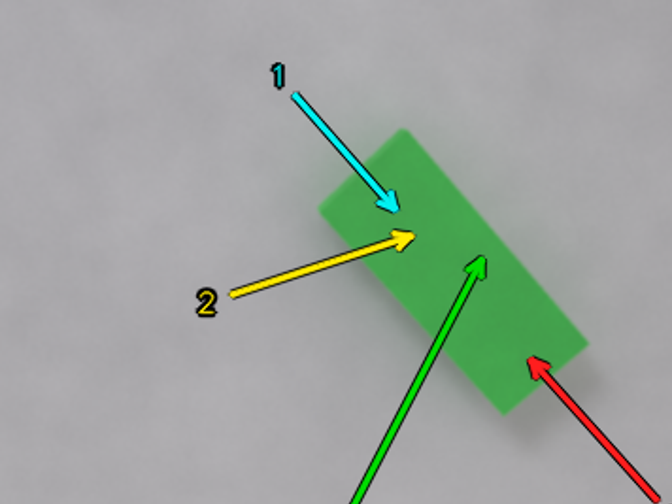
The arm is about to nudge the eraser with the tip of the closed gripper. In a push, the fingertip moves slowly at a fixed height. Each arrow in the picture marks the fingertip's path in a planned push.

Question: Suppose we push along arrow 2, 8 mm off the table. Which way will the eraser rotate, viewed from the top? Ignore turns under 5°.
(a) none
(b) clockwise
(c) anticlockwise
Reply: b
